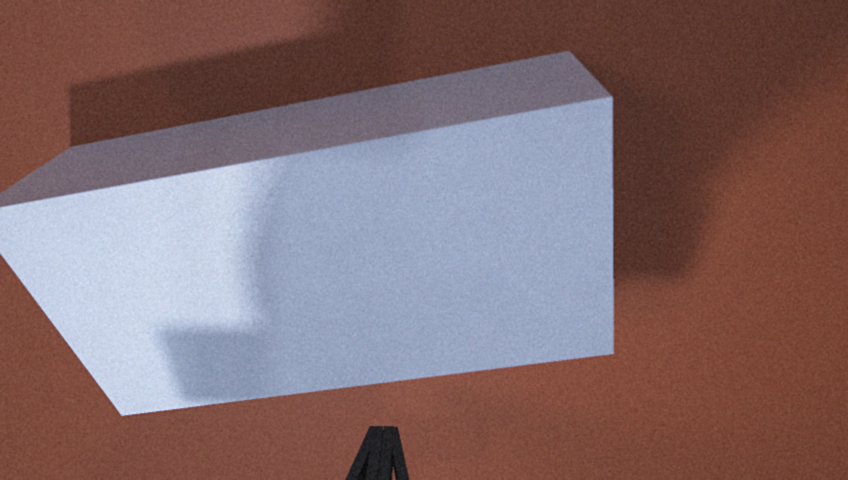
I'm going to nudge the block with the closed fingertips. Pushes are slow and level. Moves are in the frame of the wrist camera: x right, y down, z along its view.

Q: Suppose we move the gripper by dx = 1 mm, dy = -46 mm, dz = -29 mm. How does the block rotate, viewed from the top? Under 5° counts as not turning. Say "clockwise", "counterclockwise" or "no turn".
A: counterclockwise
